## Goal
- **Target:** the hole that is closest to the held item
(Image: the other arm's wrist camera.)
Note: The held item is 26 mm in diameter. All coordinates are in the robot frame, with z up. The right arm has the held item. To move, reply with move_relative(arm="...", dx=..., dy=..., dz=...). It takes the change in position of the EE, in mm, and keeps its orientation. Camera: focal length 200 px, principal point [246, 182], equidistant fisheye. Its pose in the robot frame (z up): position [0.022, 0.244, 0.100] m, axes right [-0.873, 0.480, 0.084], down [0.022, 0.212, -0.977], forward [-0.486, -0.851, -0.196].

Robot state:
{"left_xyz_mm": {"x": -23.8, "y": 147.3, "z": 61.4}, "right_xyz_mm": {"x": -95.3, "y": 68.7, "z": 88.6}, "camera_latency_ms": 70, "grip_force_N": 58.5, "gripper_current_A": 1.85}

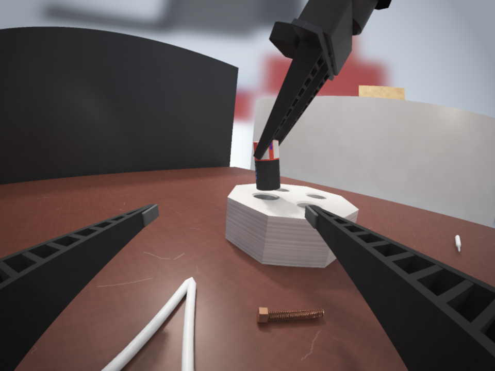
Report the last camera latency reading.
70 ms
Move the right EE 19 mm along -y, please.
move_relative(arm="right", dx=0.0, dy=-19.0, dz=0.0)
